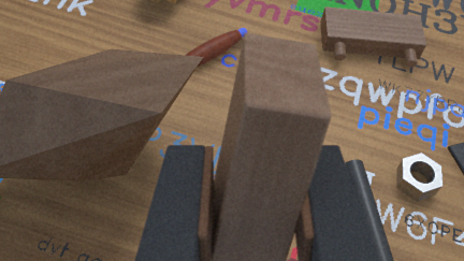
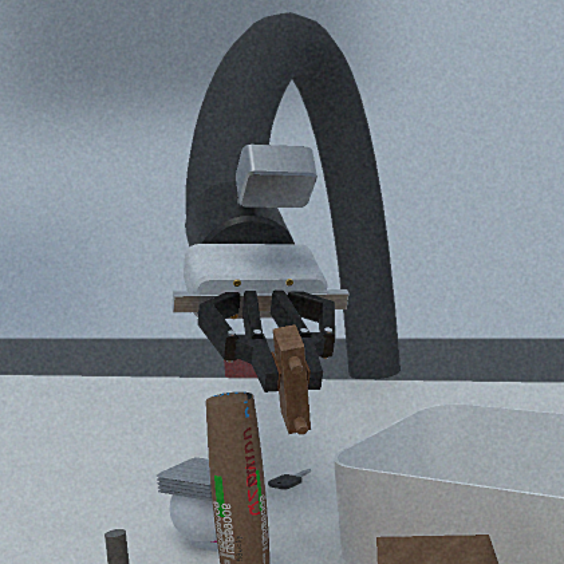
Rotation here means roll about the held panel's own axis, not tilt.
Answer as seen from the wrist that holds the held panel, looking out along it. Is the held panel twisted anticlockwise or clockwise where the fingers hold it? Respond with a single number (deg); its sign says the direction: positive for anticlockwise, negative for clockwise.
-10

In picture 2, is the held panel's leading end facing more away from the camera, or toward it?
Toward

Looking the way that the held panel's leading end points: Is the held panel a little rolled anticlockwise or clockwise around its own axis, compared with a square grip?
Clockwise

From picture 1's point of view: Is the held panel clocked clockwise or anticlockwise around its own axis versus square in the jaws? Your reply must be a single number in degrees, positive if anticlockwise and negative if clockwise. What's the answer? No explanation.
-10
